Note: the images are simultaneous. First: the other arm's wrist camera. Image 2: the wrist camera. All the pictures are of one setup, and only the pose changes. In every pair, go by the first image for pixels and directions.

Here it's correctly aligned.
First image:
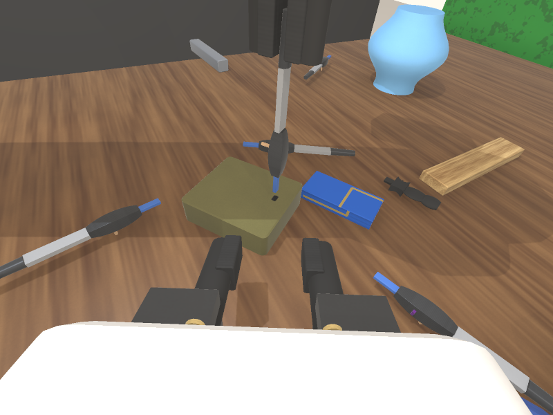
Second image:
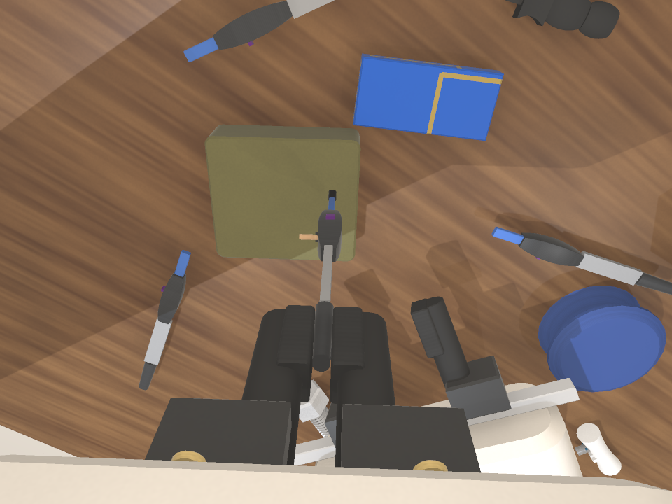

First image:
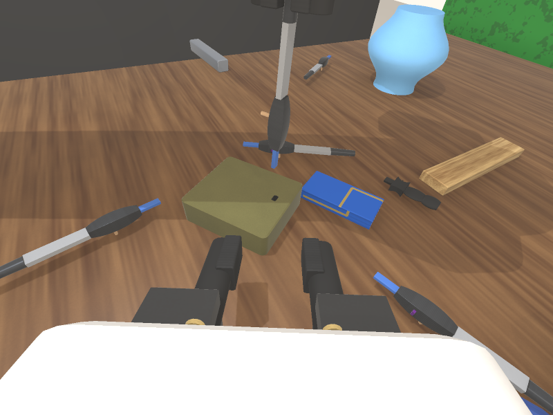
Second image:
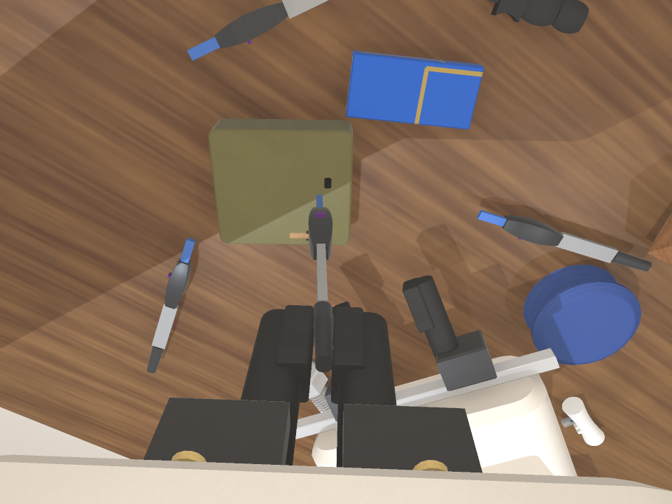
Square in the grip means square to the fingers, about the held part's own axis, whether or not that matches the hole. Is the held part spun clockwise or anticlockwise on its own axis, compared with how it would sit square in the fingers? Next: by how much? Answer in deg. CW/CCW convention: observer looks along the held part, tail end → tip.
0°
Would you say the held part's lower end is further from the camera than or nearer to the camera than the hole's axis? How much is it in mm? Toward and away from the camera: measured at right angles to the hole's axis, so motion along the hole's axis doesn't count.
3.2 mm further
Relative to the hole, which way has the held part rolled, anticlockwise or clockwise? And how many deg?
1° clockwise
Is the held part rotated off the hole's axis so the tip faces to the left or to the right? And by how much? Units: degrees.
2° left
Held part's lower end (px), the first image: (274, 166)

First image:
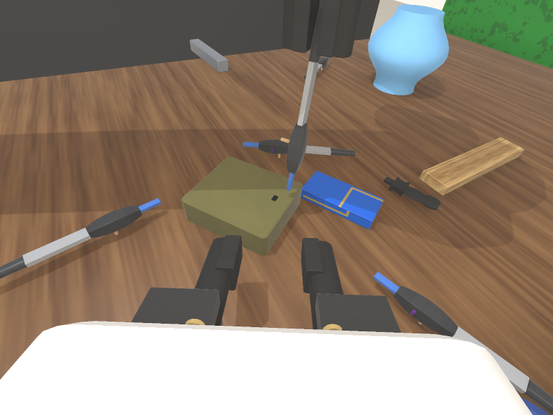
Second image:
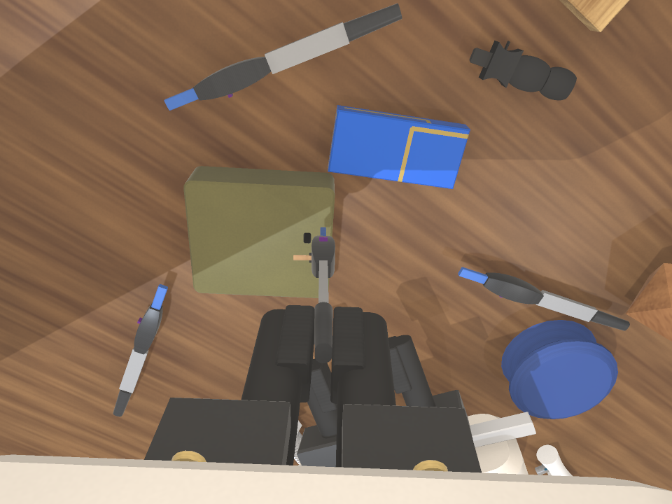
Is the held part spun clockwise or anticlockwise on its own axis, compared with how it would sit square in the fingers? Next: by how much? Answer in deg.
0°
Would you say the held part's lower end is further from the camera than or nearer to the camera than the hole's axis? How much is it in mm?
3.4 mm further
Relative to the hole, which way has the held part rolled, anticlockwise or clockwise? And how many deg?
2° anticlockwise
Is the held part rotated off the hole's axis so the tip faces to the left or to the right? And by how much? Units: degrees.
4° left
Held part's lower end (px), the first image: (289, 188)

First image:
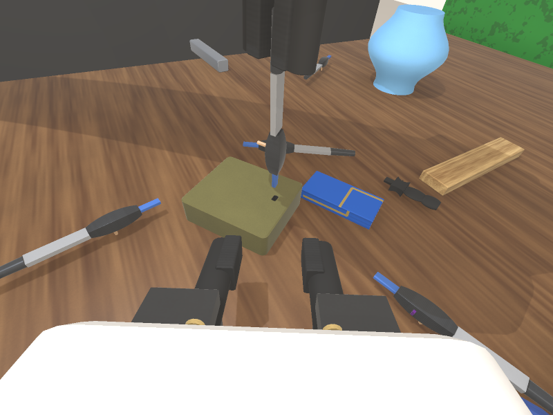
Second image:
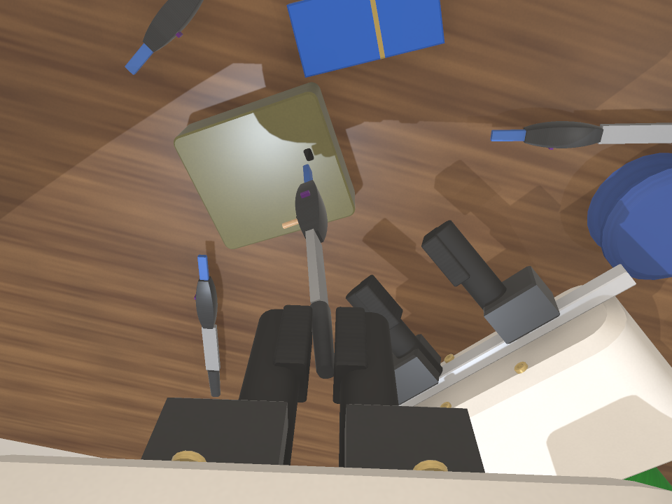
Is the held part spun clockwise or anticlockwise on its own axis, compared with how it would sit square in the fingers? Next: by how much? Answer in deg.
21° anticlockwise
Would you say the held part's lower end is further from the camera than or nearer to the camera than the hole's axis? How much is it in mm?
1.3 mm nearer
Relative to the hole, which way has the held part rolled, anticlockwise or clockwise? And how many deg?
2° anticlockwise
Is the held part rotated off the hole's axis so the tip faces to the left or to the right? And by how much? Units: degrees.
2° right
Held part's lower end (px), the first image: (274, 185)
